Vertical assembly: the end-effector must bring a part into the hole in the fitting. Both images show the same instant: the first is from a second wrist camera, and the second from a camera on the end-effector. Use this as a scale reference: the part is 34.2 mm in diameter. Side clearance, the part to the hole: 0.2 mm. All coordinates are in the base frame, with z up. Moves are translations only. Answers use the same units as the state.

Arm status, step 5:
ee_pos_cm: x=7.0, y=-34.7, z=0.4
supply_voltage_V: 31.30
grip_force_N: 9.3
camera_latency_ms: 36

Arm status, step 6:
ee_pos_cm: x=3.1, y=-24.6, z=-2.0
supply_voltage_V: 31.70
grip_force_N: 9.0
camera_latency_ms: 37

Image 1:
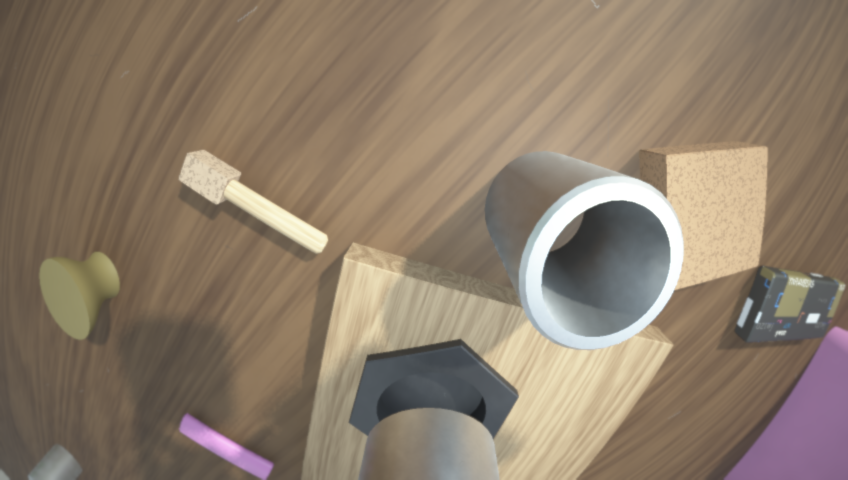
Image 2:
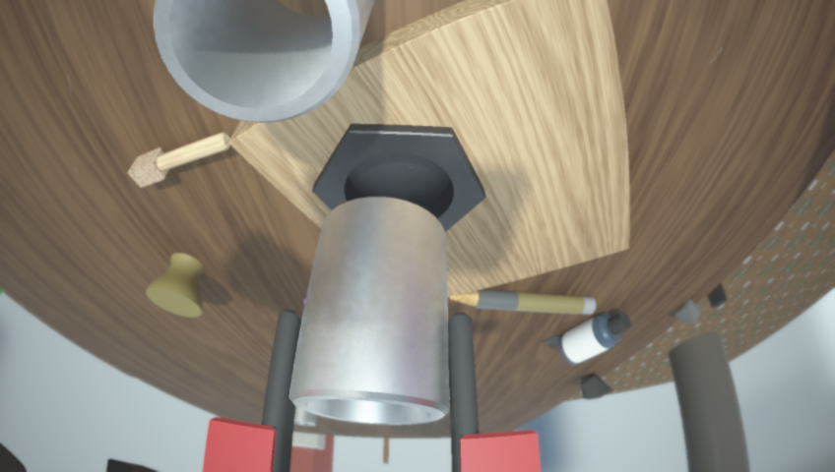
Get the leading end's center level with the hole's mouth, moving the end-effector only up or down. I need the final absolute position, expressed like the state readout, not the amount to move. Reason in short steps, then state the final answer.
Now at x=3.1, y=-24.6, z=-2.0
Move by x=0.0, y=0.0, z=-2.0
x: 3.1 + 0.0 = 3.1
y: -24.6 + 0.0 = -24.6
z: -2.0 - 2.0 = -4.0
Answer: x=3.1, y=-24.6, z=-4.0

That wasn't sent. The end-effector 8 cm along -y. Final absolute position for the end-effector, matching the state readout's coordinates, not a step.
x=3.1, y=-32.6, z=-2.0
